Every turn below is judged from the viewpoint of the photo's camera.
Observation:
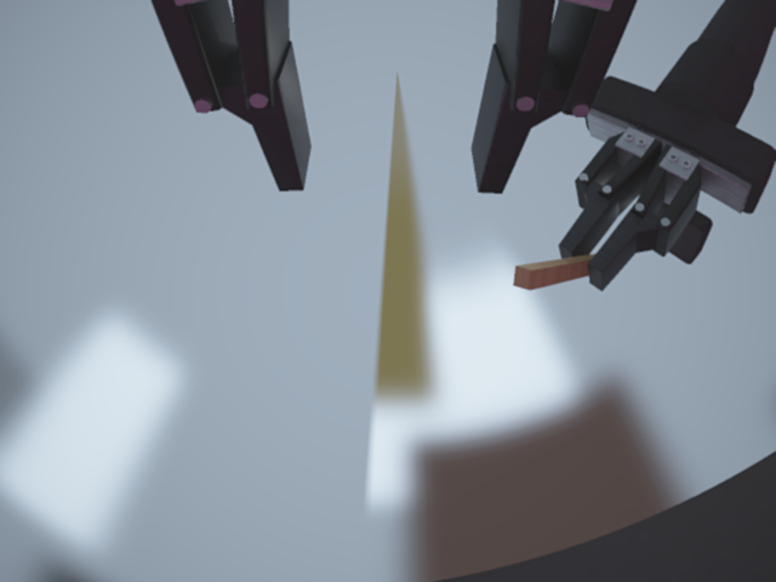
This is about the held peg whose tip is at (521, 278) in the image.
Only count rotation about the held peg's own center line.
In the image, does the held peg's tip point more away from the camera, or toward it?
toward
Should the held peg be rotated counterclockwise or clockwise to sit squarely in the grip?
clockwise
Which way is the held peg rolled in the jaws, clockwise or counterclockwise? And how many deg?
counterclockwise, 19 deg
